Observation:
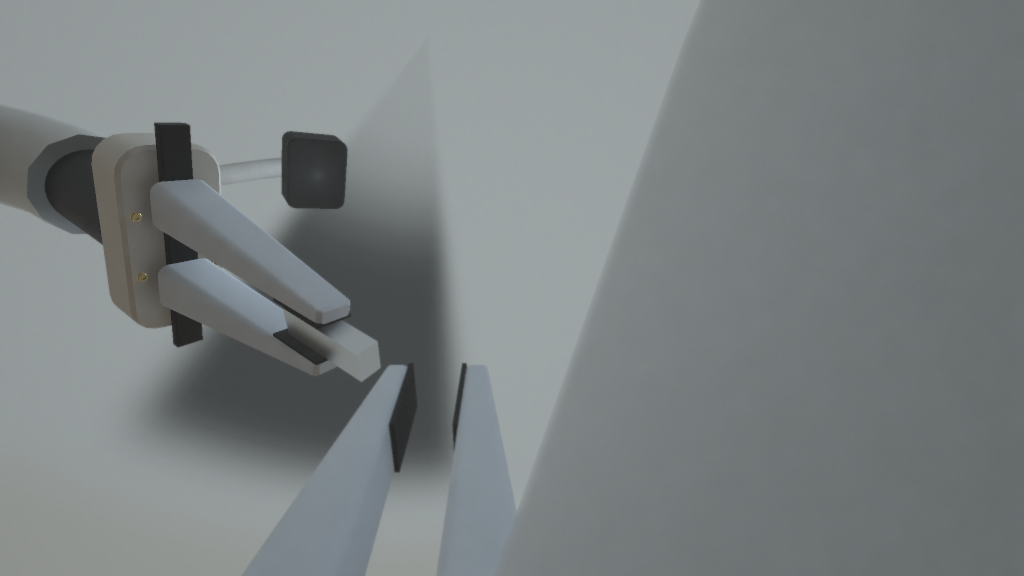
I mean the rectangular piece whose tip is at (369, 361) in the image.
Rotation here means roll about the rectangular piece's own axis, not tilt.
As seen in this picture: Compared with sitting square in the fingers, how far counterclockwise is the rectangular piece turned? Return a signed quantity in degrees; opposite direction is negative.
13
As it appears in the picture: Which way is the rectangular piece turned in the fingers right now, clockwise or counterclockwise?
Counterclockwise
